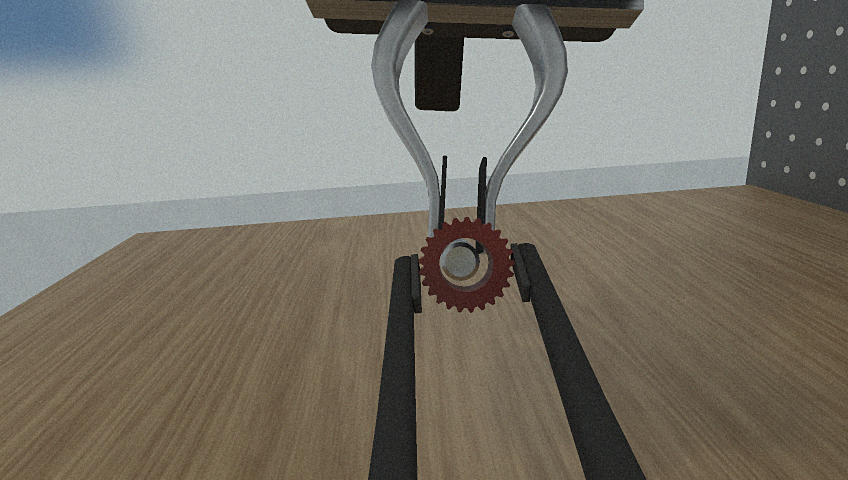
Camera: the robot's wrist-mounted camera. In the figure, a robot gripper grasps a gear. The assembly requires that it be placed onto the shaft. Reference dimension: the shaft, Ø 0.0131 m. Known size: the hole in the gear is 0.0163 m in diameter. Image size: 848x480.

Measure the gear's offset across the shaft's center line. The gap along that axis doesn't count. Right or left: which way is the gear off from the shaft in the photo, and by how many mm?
Right, 1 mm

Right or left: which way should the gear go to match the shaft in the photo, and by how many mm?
Left, 1 mm
